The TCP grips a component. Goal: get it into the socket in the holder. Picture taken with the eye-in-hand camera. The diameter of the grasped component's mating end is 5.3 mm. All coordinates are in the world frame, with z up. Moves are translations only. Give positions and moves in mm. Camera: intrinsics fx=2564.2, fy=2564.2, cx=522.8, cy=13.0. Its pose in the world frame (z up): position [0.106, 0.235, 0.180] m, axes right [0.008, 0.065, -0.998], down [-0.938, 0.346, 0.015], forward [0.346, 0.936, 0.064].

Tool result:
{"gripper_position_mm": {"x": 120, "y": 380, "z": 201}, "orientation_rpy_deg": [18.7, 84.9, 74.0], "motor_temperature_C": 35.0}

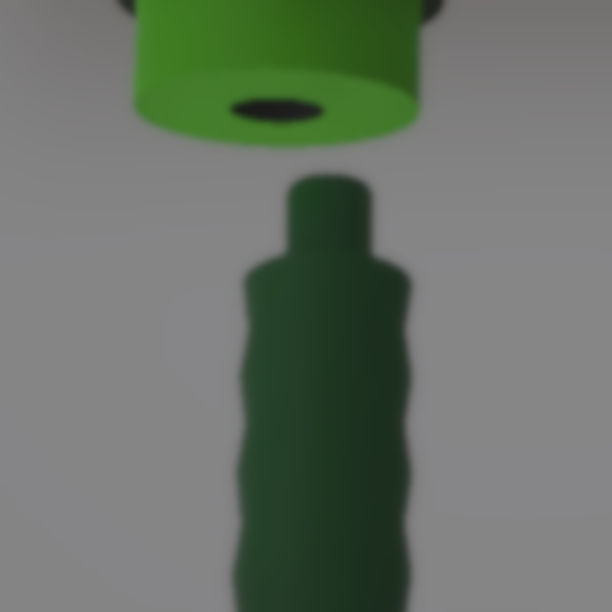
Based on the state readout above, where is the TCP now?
{"x": 120, "y": 380, "z": 201}
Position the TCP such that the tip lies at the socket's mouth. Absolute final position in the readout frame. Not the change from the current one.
{"x": 127, "y": 385, "z": 205}
